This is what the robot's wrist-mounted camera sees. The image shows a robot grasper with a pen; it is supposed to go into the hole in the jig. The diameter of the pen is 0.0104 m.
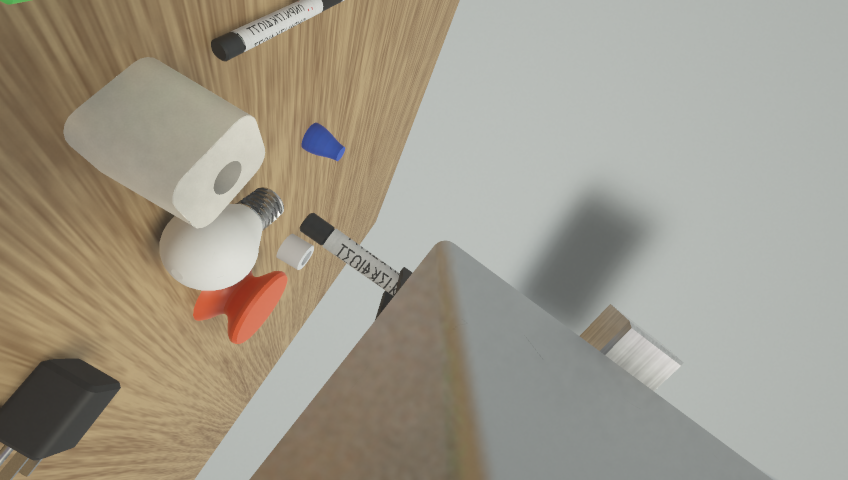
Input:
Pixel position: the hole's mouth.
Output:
(228, 177)

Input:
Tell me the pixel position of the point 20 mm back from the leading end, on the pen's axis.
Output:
(341, 246)

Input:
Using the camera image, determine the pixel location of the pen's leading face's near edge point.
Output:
(304, 220)

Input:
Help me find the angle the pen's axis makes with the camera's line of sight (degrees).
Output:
82°

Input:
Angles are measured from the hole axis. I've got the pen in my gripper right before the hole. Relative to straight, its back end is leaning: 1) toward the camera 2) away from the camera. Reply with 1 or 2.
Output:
2

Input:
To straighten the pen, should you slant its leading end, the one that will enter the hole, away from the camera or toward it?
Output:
away

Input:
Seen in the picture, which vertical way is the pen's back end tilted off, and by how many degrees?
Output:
Down, 5°

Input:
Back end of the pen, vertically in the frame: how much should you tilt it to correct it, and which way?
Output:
5°, up

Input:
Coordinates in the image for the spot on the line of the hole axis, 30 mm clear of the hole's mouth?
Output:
(285, 211)

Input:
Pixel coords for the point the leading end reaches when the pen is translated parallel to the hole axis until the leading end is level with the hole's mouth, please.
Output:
(228, 174)

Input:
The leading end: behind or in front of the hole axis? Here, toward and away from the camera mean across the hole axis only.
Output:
in front

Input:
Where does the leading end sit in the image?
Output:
(305, 220)

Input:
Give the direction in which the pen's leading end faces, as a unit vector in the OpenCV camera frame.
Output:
[-0.80, -0.58, -0.14]

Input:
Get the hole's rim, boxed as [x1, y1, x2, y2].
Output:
[213, 160, 241, 194]

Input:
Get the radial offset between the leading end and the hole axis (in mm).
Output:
2 mm
